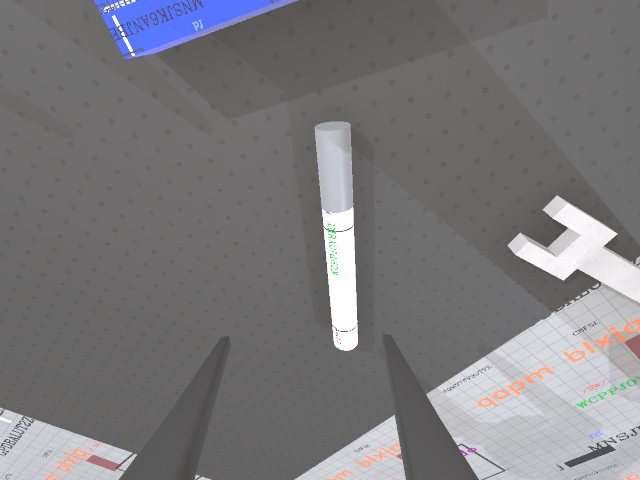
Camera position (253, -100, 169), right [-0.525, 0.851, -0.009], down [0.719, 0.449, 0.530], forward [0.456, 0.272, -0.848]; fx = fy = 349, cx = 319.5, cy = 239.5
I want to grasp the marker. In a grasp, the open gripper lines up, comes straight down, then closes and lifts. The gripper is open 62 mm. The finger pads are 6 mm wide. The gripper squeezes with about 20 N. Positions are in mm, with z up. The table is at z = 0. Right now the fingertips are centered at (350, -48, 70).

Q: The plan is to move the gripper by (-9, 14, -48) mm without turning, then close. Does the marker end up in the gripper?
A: No

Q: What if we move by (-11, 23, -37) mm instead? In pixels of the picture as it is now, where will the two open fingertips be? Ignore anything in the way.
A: (298, 288) and (422, 286)

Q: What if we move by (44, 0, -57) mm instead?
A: (221, 310) and (324, 309)

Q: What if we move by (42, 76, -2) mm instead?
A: (331, 437) and (449, 436)

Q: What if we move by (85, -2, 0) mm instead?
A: (160, 435) and (279, 434)

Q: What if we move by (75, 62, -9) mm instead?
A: (280, 444) and (387, 443)

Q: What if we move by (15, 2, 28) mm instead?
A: (201, 427) and (373, 426)

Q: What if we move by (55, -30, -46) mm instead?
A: (159, 315) and (268, 313)
